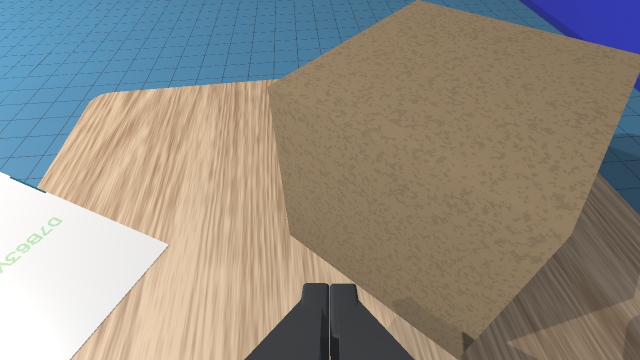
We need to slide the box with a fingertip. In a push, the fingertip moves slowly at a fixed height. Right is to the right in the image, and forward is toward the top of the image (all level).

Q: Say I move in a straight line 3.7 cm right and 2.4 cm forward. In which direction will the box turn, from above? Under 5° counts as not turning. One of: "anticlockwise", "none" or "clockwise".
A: anticlockwise

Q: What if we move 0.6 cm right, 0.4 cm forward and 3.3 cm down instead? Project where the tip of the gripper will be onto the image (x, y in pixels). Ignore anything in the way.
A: (346, 334)

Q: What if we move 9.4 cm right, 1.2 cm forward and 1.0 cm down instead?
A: (606, 285)
